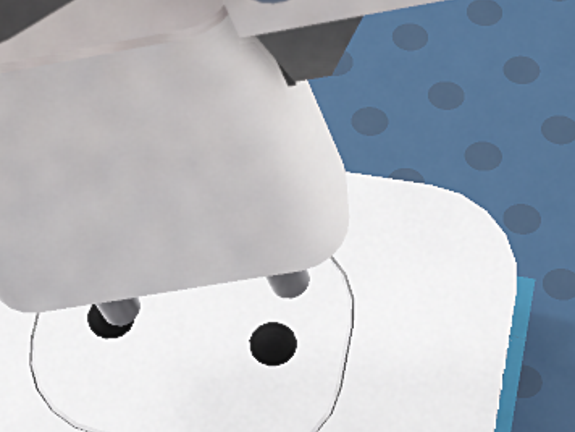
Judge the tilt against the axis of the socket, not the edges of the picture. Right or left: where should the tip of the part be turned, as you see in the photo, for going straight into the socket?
left
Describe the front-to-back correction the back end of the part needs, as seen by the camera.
Leaning toward the camera
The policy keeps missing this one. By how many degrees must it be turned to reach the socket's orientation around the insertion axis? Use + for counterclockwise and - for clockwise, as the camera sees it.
-14°
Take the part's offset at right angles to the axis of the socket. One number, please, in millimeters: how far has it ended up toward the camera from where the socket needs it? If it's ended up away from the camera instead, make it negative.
+3 mm
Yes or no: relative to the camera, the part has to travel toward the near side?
No
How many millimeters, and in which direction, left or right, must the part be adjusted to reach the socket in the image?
2 mm, left
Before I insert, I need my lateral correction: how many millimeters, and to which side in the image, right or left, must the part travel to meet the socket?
2 mm, left
